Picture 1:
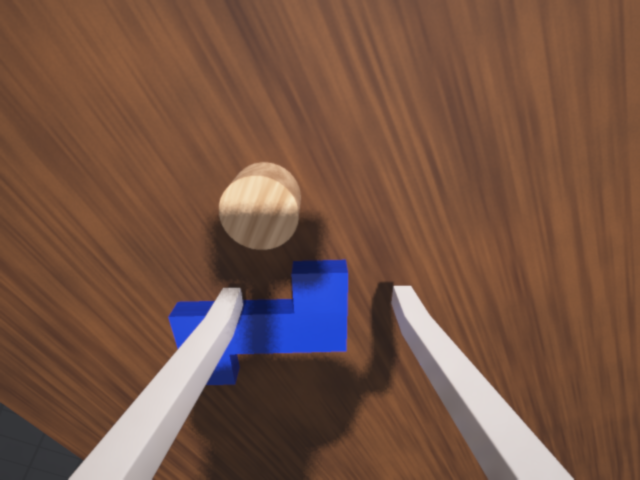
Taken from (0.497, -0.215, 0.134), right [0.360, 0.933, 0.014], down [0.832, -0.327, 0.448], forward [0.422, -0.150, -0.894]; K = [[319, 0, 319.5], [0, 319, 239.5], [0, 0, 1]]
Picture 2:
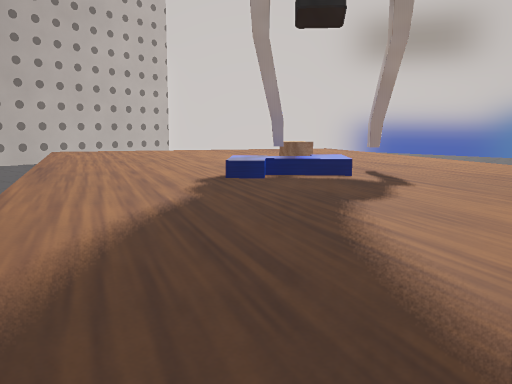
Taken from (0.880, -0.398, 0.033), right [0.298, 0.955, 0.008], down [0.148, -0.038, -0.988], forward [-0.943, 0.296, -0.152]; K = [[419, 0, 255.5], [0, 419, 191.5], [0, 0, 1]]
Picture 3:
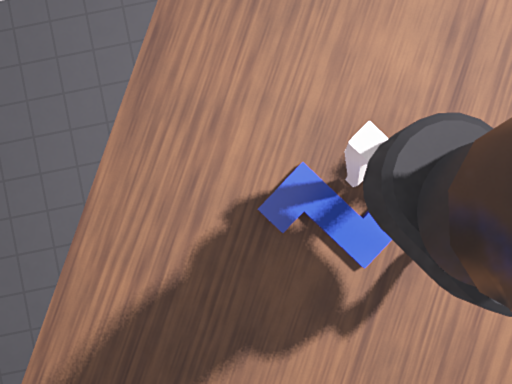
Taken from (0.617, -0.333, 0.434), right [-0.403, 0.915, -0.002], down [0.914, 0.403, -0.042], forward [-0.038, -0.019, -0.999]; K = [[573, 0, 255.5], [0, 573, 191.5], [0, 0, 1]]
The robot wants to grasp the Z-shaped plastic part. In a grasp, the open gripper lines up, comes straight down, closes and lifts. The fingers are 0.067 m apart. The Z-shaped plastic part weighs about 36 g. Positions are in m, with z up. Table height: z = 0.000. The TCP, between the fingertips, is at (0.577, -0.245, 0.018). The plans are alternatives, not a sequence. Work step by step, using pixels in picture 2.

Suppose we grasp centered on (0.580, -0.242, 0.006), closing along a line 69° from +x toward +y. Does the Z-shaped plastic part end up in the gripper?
Open fingertips: (288, 161) and (372, 162)
Their height above the table: 0.006 m
Way in: clear.
The fingers overlap it by 0.006 m from their tips.
Width at the pads: 0.025 m
Once gripped, the pads press on it head-on.
Weight: about 36 g
Center of mass: (289, 165), 0.040 m horizontally from the middle of where it's gripped
The pads can hold that.
Answer: Yes.

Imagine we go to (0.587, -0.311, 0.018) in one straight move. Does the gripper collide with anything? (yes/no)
Path of the gripper's tip: (325, 146) to (250, 147)
Height above the table: 0.018 m to 0.018 m
Nothing is in the way.
Answer: no

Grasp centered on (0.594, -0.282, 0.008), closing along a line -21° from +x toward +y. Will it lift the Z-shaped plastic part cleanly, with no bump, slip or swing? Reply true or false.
Open fingertips: (289, 167) and (289, 159)
Their height above the table: 0.008 m
Way in: clear.
The fingers overlap it by 0.004 m from their tips.
Width at the pads: 0.025 m
Once gripped, the pads press on it head-on.
Weight: about 36 g
Center of mass: (289, 165), 0.000 m horizontally from the middle of where it's gripped
The pads can hold that.
Answer: true

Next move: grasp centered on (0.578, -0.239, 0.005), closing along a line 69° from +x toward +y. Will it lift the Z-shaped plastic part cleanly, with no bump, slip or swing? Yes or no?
Open fingertips: (290, 162) and (374, 163)
Their height above the table: 0.005 m
Way in: clear.
The fingers overlap it by 0.006 m from their tips.
Width at the pads: 0.025 m
Once gripped, the pads press on it head-on.
Weight: about 36 g
Center of mass: (289, 165), 0.043 m horizontally from the middle of where it's gripped
The pads can hold that.
Answer: Yes

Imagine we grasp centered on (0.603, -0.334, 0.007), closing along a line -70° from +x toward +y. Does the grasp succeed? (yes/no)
Open fingertips: (179, 169) and (263, 164)
Their height above the table: 0.007 m
Way in: a finger hits the Z-shaped plastic part at (275, 157).
Answer: no
